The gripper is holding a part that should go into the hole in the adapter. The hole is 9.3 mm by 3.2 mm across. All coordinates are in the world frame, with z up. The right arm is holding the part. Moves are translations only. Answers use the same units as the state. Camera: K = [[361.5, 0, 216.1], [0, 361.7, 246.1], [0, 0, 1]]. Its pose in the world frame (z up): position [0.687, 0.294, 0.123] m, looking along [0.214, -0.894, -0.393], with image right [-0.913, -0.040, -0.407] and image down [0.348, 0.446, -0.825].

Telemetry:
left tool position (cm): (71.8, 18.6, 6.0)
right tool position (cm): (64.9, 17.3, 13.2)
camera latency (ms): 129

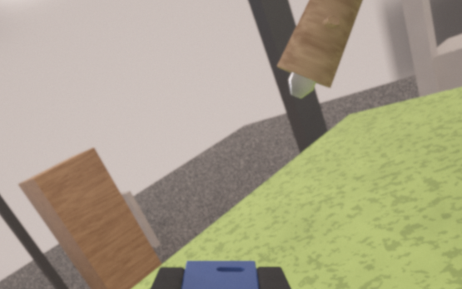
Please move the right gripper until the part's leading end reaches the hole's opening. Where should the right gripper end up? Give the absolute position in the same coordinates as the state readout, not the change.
(68.8, 18.7, 9.1)

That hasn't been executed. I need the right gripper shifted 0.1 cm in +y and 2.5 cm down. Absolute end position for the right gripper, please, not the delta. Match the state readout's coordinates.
(64.9, 17.4, 10.7)

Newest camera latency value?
129 ms
